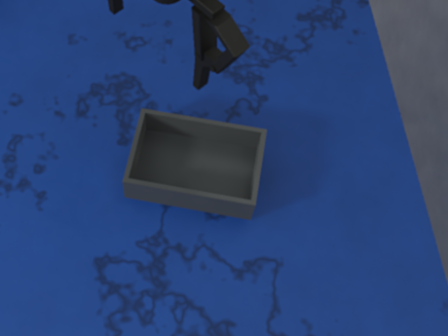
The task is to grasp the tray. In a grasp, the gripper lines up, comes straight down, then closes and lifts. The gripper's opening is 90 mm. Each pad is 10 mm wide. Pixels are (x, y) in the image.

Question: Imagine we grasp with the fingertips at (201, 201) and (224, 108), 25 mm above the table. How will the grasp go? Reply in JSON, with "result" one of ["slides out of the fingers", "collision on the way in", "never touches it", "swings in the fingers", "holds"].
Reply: {"result": "holds"}
